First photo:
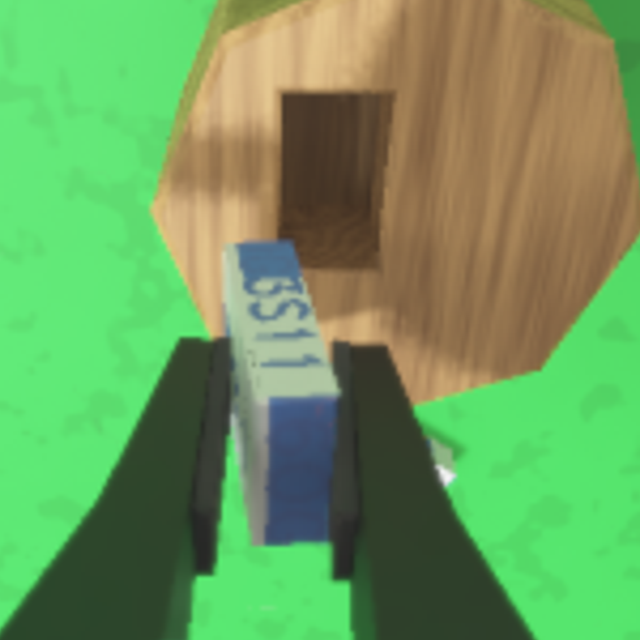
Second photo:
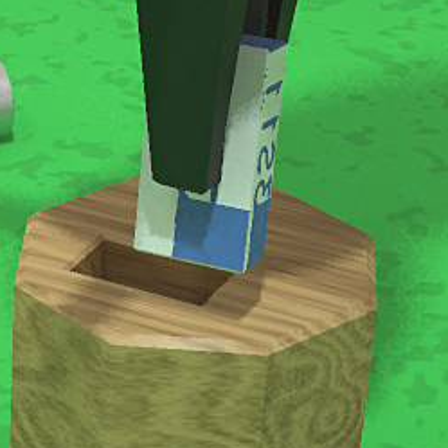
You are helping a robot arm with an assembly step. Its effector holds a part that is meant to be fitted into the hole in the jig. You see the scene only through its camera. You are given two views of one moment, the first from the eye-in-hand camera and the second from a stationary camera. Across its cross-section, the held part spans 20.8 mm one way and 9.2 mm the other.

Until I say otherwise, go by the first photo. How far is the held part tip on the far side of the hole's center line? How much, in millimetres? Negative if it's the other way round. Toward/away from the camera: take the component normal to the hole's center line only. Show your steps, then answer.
The first photo: tip at (255, 308), hole at (332, 188)
The second photo: tip at (198, 255), hole at (150, 268)
Let g be the gap along the axis, d the offset away from the first photo's camera, and s the offset to the right in the first photo
s ≈ -10.2 mm
In the first photo it looks 15.7 mm out along the axis: 0.41 g + 0.91 d + 0.07 s = 15.7
In the second photo it looks 2.7 mm out along the axis: 0.88 g - 0.19 d + 0.44 s = 2.7
Solving: g = 11.0 mm, d = 13.1 mm
=> 13.1
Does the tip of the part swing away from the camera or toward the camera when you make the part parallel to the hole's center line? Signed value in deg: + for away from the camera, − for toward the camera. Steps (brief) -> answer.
Tip at (255, 308)
30 mm back along its center line: (282, 429)
If it were straight, that would be at (244, 437)
The difference has a component of 7.0 px toward the camera
At about 6.74 px/mm, that's 7.0 / 6.74 = 1.0 mm
Its rear end leans asin(1.0 / 30) = 2° that way, so its tip points away from the camera
=> -2
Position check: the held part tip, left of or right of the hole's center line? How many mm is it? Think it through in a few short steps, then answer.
Tip at (255, 308), hole at (332, 188)
Gap along the axis ≈ 10.9 mm
Pushed straight in, it lands at (258, 271)
Its miss has a component of 71.0 px left
Scale that way ≈ 6.95 px/mm
Offset = 71.0 / 6.95 = 10.2 mm
=> left, 10.2 mm
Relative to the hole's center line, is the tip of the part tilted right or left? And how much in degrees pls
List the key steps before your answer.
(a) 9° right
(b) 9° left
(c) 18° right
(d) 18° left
Tip at (255, 308)
30 mm back along its center line: (282, 429)
If it were straight, that would be at (244, 437)
The difference has a component of 37.8 px right
At about 8.43 px/mm, that's 37.8 / 8.43 = 4.5 mm
Its rear end leans asin(4.5 / 30) = 9° that way, so its tip points left
=> b
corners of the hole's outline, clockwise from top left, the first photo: (282, 93), (394, 95), (376, 274), (275, 271)
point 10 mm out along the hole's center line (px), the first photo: (333, 220)
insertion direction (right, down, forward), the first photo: [0.07, -0.63, 0.78]
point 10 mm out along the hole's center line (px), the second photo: (154, 220)
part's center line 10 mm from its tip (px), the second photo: (203, 201)
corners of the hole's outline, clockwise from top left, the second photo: (68, 268), (104, 235), (233, 269), (200, 303)
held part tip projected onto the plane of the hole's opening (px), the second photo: (194, 309)
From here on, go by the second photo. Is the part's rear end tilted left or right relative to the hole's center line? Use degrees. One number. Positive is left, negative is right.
-1
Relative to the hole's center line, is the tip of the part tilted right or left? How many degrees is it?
left, 1°
